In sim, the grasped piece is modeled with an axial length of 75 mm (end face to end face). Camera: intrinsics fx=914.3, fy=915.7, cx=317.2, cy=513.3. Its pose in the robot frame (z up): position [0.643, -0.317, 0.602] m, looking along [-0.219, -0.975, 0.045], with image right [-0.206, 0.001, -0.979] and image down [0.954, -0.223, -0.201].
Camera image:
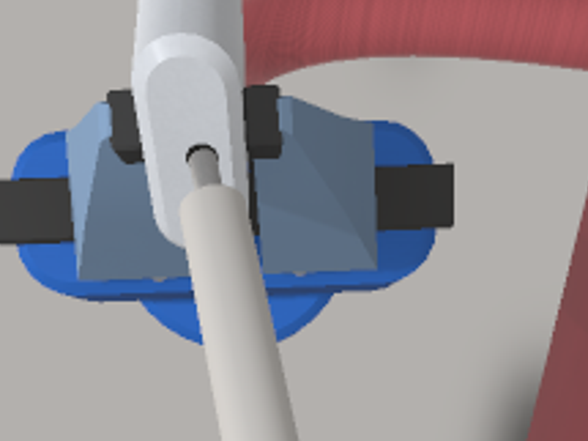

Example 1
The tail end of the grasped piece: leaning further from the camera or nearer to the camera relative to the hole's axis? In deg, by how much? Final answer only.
further, 12 degrees

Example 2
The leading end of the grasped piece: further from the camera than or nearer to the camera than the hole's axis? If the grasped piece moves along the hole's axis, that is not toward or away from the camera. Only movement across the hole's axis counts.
nearer

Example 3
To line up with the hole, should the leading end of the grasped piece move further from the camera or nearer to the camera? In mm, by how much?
further, 4.3 mm

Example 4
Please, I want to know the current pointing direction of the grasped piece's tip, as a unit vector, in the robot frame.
[-0.91, -0.15, 0.40]

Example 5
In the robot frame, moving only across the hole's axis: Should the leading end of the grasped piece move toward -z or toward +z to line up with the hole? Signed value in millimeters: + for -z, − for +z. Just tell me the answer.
-0.2

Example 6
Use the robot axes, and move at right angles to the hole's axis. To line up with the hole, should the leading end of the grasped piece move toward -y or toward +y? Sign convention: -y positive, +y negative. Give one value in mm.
+3.9

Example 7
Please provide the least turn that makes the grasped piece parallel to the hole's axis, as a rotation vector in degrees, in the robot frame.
[6, -8, 11]

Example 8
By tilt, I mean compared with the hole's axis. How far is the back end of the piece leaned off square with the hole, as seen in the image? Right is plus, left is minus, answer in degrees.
10°

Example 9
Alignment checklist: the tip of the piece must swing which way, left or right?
right

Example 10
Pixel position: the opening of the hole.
(202,158)

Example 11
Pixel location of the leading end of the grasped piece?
(202,159)

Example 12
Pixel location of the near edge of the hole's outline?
(202,144)

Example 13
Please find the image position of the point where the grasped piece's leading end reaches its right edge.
(216,158)

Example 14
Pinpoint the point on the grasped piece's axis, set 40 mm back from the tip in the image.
(256,422)

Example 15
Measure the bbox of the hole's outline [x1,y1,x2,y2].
[187, 144, 217, 171]

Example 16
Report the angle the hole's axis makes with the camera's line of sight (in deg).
34 degrees

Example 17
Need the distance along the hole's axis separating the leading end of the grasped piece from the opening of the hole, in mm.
6.5 mm

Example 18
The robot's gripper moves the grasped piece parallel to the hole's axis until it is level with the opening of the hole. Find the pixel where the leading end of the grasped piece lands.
(203,130)

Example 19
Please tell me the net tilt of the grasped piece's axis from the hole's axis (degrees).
15 degrees

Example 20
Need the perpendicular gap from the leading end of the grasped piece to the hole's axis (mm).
4.3 mm
